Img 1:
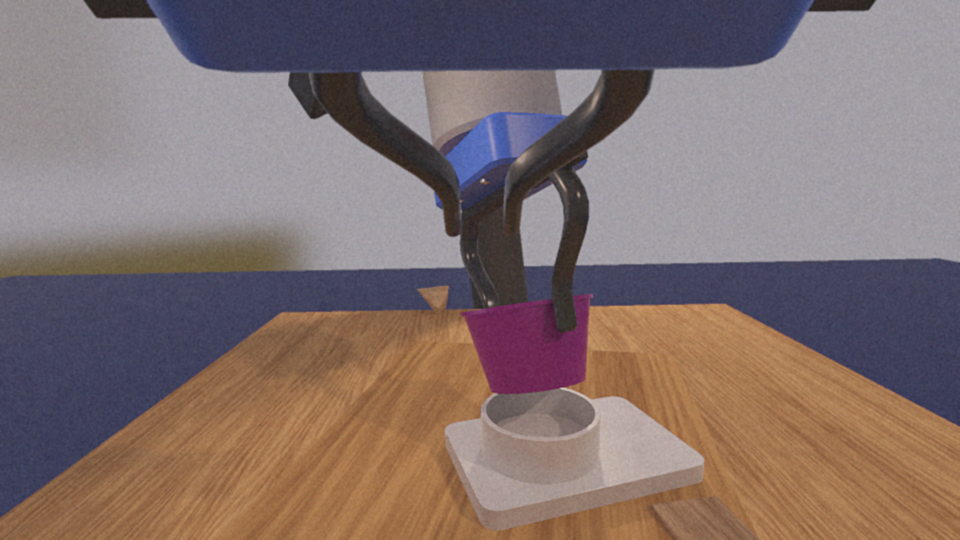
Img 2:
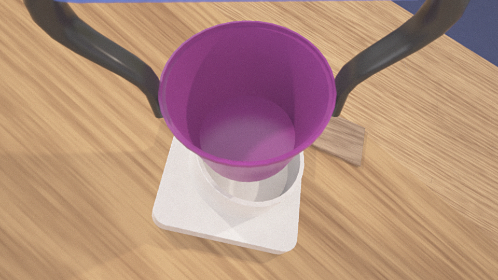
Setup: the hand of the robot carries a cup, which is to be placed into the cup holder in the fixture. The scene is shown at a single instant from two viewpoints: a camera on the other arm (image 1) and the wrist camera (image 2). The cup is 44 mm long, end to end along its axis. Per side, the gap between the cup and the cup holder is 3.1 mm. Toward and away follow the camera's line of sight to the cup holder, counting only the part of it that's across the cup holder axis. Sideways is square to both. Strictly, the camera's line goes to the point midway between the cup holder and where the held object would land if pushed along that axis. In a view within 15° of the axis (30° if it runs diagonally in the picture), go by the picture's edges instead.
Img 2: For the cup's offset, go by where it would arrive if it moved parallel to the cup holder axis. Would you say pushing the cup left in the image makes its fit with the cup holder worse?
Yes
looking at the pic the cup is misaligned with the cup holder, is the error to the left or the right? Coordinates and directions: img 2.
to the left
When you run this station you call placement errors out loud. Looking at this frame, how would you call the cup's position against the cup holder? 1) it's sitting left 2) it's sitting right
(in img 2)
1
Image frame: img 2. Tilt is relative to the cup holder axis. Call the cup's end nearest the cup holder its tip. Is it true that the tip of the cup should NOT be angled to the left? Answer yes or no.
no
